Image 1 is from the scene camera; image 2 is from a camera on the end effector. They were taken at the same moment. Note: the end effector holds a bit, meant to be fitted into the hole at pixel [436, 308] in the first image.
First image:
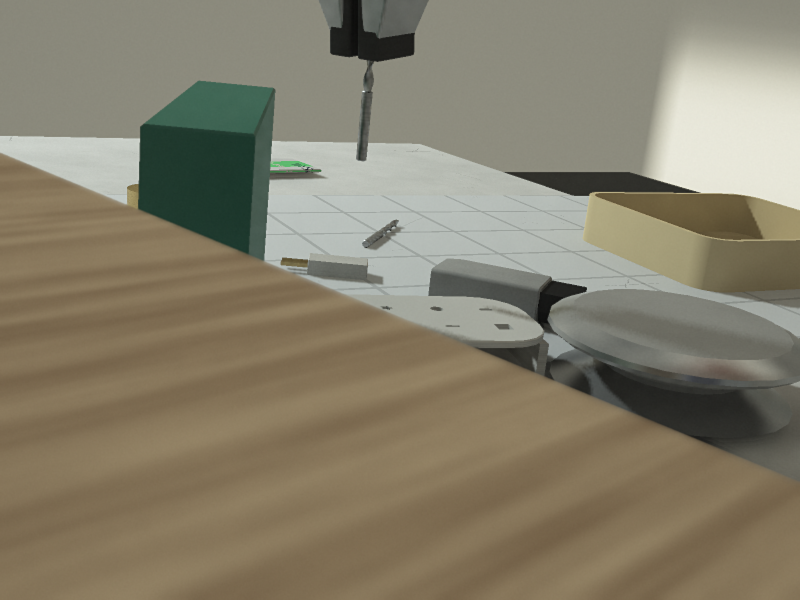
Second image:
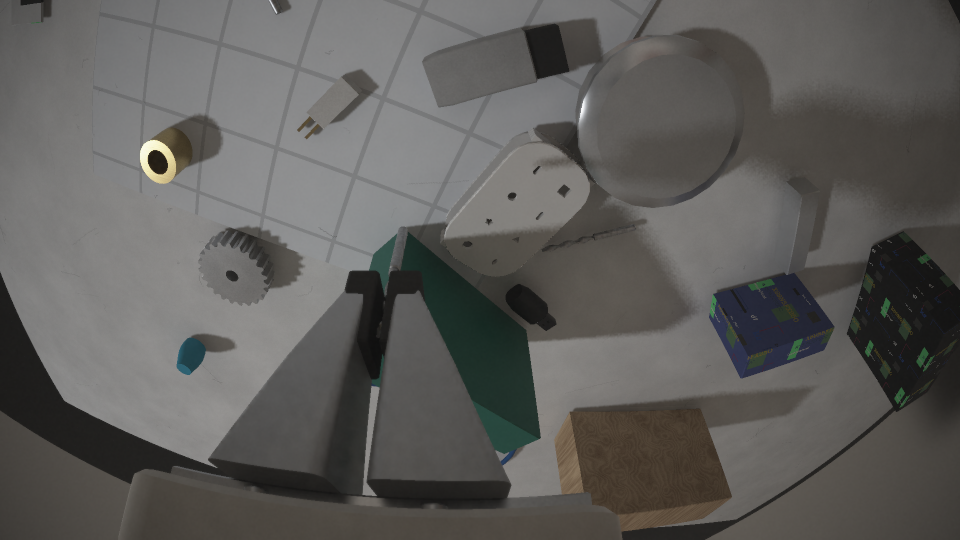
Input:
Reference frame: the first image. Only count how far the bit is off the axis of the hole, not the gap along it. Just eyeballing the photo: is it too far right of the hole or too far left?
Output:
It's too far left.
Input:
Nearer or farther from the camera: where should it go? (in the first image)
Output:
nearer
